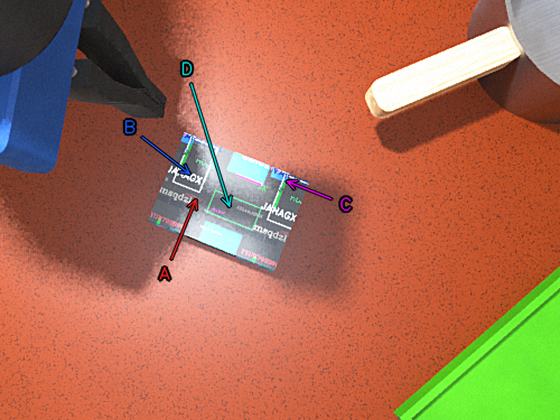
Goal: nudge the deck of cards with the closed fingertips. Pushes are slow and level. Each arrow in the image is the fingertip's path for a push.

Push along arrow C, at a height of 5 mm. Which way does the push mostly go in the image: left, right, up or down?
left

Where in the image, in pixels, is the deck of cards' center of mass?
[228, 203]

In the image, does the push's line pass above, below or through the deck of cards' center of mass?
Above it

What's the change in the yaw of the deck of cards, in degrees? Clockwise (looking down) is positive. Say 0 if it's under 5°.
-18
